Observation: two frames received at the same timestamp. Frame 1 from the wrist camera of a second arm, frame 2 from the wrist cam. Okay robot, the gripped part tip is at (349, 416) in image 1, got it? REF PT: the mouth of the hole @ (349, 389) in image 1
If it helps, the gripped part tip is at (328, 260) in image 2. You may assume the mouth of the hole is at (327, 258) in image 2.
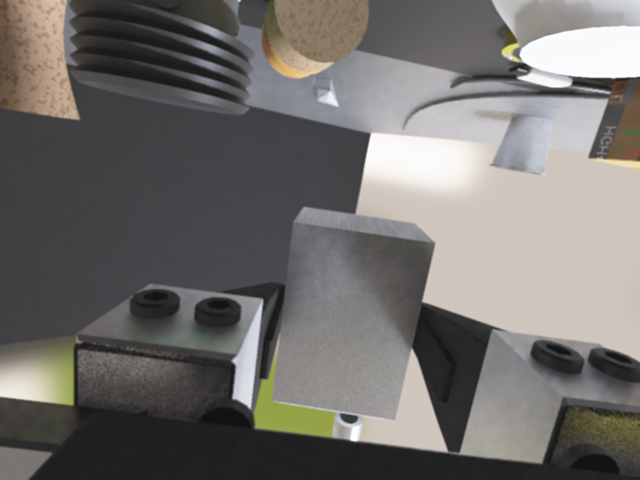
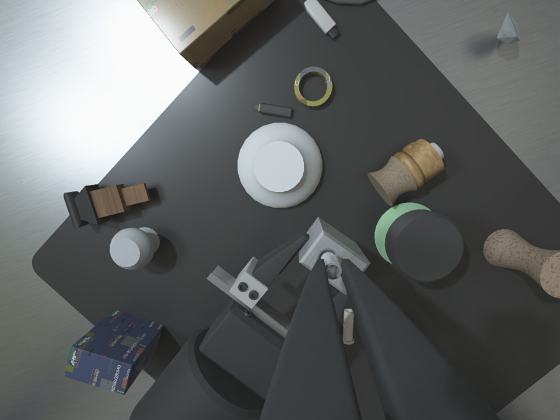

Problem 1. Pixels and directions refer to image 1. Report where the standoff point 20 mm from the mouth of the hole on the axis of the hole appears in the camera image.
(338, 446)
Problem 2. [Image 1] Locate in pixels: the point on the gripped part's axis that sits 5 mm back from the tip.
(346, 429)
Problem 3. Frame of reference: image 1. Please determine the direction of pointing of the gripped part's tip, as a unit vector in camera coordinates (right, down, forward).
[0.12, -0.95, -0.29]
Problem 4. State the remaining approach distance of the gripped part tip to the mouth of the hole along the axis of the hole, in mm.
10 mm
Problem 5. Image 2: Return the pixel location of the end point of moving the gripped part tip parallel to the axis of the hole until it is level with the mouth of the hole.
(327, 254)
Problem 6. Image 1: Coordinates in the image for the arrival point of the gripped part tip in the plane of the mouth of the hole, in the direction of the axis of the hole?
(354, 387)
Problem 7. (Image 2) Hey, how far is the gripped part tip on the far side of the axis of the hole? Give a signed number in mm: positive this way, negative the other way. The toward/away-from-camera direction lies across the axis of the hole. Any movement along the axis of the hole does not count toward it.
-2
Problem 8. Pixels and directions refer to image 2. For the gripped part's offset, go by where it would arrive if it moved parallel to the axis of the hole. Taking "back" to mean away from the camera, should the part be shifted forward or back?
back
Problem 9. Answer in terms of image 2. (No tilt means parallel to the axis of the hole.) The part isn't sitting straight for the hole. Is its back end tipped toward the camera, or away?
Toward
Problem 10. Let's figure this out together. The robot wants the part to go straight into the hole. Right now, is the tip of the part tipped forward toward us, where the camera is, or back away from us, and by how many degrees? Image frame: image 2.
Back away from us, 2 degrees.
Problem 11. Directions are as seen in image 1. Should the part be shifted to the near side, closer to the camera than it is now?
Yes
